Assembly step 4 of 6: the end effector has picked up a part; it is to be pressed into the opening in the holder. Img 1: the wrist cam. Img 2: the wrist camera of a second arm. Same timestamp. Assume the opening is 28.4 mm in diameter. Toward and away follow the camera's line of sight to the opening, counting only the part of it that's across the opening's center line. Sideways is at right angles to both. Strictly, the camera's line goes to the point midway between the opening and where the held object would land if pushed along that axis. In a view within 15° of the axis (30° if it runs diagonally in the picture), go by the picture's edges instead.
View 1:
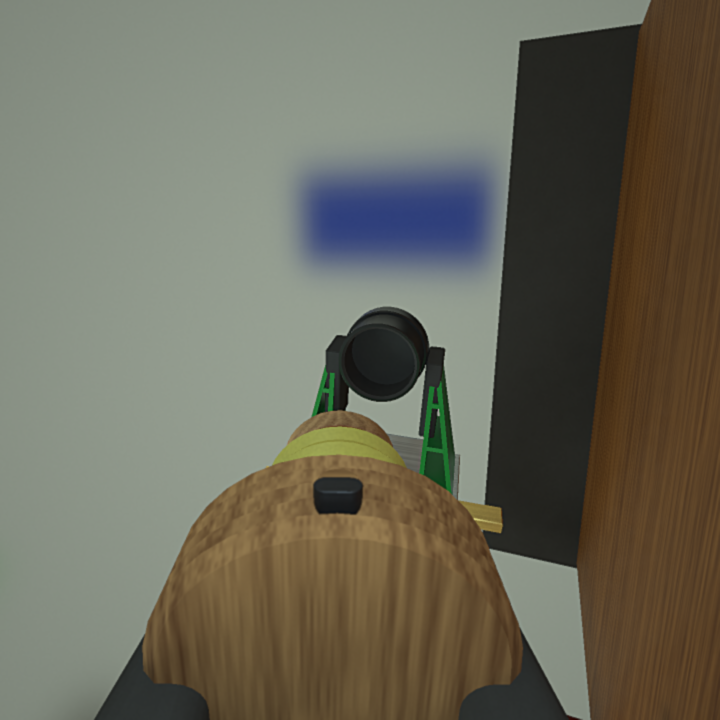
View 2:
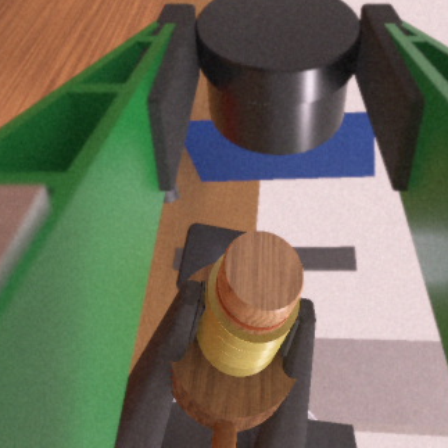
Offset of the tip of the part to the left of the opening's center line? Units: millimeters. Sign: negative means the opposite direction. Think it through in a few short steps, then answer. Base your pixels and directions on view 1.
Tip at (339, 457), opening at (378, 364)
Gap along the axis ≈ 71.6 mm
Pushed straight in, it lands at (385, 366)
Its miss has a component of 7.5 px right
Scale that way ≈ 2.54 px/mm
Offset = 7.5 / 2.54 = 3.0 mm
Answer: -3.0

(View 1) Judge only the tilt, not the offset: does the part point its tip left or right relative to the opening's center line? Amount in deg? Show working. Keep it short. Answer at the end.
Tip at (339, 457)
50 mm back along its center line: (335, 625)
If it were straight, that would be at (260, 615)
The difference has a component of 71.0 px right
At about 6.35 px/mm, that's 71.0 / 6.35 = 11.2 mm
Its rear end leans asin(11.2 / 50) = 13° that way, so its tip points left
Answer: Left, 13°

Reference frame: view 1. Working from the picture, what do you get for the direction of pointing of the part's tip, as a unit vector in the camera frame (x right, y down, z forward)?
[-0.02, -0.33, 0.94]

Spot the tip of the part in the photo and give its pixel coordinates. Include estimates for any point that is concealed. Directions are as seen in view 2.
(264, 267)

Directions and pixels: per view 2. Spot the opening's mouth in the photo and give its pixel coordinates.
(276, 104)

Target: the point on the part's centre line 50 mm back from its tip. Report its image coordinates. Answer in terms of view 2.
(233, 336)

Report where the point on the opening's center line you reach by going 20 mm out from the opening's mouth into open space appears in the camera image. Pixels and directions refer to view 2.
(275, 160)

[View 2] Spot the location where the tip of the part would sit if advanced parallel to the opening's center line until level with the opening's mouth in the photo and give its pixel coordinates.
(264, 106)
